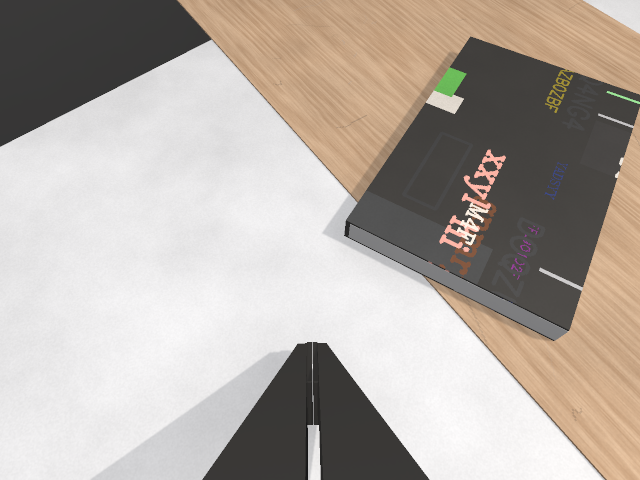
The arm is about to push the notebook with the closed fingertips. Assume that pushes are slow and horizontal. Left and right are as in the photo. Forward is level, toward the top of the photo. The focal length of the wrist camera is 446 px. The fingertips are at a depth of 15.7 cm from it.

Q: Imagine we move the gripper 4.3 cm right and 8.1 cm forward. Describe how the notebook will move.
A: It slides, and turns clockwise by about 15° (seen from above).
